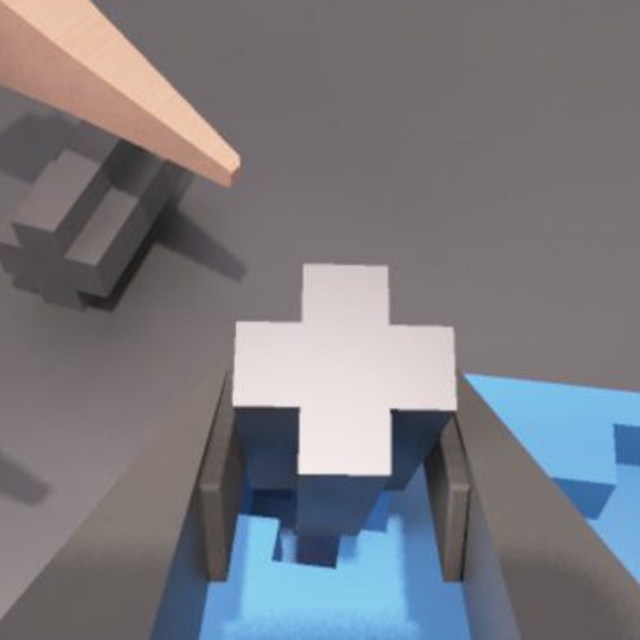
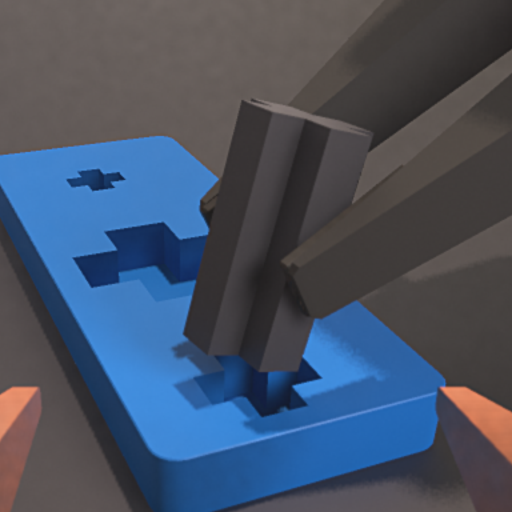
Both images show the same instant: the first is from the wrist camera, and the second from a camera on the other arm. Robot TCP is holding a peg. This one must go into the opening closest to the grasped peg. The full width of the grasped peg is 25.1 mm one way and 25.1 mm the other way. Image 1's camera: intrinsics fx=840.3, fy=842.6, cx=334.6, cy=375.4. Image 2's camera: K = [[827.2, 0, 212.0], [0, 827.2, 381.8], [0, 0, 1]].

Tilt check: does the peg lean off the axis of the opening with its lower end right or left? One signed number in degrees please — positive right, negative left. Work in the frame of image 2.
-12.5
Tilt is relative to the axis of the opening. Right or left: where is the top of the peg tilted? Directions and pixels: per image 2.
right
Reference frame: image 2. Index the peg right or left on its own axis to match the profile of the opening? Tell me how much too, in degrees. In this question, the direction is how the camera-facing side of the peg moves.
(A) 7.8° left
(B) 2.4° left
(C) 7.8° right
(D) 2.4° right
A
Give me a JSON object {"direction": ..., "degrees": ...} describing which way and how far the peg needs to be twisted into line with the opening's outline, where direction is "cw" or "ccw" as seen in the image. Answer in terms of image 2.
{"direction": "cw", "degrees": 7.8}
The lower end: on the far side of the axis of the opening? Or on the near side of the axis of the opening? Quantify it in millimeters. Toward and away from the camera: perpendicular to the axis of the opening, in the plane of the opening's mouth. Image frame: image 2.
far side, 0.5 mm
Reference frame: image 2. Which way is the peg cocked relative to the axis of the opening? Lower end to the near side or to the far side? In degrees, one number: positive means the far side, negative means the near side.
-12.4
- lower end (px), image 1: (328, 459)
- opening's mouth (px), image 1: (315, 495)
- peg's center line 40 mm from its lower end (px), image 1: (341, 385)
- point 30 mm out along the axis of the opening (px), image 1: (311, 396)
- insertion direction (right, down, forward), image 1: [0.00, 0.59, 0.81]
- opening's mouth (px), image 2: (257, 377)
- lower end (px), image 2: (244, 344)
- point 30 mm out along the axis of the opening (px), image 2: (265, 251)
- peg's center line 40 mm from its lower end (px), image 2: (298, 156)
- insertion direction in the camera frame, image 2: [-0.01, 0.82, 0.58]
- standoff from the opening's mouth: 8.0 mm
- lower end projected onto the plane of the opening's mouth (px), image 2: (242, 375)
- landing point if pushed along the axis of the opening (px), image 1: (328, 483)
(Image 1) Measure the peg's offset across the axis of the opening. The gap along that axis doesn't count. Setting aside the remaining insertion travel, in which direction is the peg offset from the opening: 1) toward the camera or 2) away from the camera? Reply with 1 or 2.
2
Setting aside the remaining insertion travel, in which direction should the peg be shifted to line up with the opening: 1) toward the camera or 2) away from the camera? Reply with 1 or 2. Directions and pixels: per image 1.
1
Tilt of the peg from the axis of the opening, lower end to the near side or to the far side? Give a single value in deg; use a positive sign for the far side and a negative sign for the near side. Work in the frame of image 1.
+17.4
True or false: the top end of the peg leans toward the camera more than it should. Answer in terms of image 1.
True
